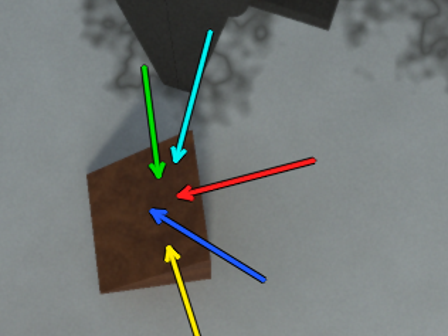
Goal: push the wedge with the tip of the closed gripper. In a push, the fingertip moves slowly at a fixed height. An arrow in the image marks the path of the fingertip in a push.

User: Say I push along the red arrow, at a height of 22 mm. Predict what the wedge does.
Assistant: It slides, and turns counterclockwise by about 20° (seen from above).
